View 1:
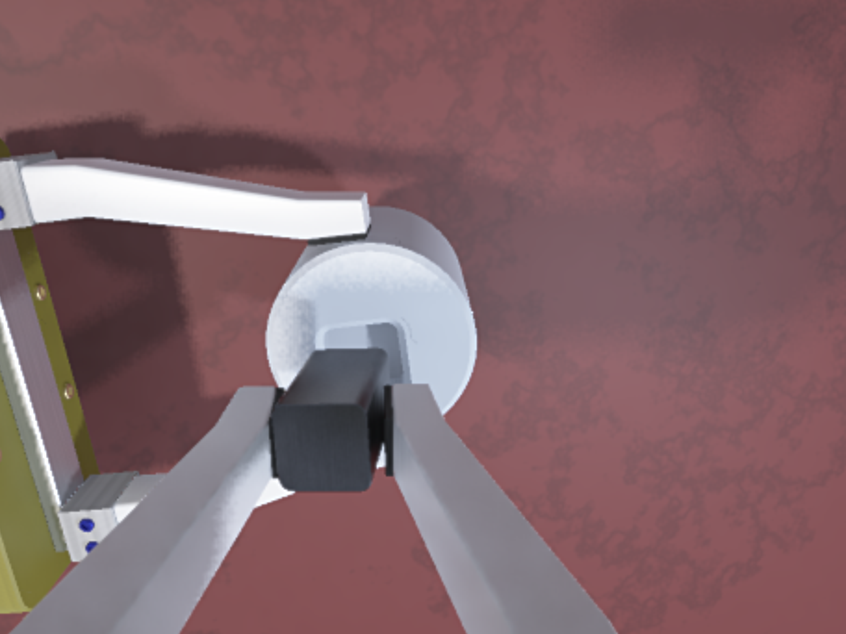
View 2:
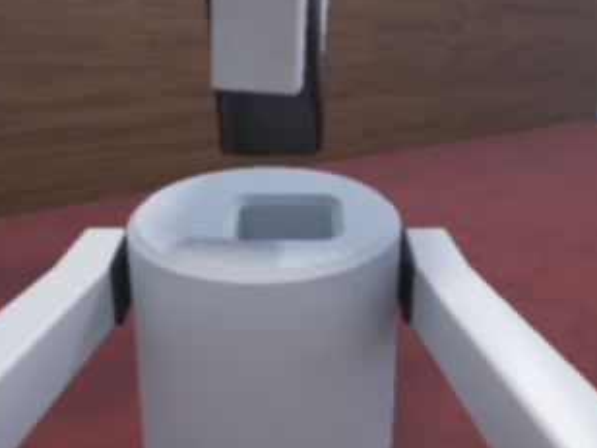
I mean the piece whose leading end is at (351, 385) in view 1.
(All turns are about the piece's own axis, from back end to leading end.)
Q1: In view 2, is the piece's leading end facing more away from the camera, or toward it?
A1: away
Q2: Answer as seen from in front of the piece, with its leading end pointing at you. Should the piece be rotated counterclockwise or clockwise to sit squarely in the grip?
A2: counterclockwise
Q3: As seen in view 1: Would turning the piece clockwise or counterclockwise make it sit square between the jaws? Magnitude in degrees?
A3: clockwise, 4°
